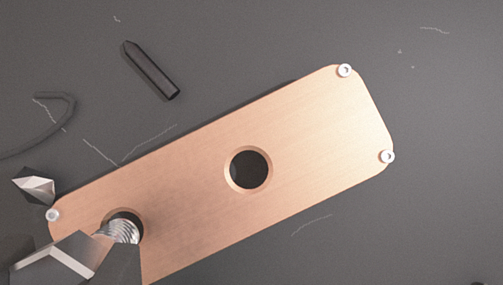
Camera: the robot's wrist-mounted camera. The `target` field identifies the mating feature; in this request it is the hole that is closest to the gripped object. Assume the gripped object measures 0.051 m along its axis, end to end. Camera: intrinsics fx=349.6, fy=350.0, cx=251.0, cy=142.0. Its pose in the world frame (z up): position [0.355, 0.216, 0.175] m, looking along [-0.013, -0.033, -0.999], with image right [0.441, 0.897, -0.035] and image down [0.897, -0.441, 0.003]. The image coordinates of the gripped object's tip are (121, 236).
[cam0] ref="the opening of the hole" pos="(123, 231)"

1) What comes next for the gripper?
Swing the gripped object's tail end 4 degrees up in the image, pivoting on its tip. Move the gripped object 1.4 mm left and 0.6 mm up in the image. Then guide it straight in.
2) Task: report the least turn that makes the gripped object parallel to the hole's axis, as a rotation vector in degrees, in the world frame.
[-2, -4, 0]
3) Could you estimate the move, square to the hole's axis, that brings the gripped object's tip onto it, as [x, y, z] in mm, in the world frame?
[-1.2, -1.0, 0.0]
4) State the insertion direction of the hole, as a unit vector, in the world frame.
[0.00, 0.00, -1.00]
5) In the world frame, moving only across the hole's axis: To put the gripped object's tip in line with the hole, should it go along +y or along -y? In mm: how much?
-y, 1.0 mm
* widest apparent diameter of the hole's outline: 40 px
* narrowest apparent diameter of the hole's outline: 39 px
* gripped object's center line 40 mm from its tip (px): (69, 280)
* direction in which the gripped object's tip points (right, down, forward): [0.03, -0.07, 1.00]
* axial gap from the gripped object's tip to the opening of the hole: 5.2 mm
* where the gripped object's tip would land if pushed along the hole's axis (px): (126, 232)
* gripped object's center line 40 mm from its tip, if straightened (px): (68, 271)
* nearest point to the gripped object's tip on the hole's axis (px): (118, 234)
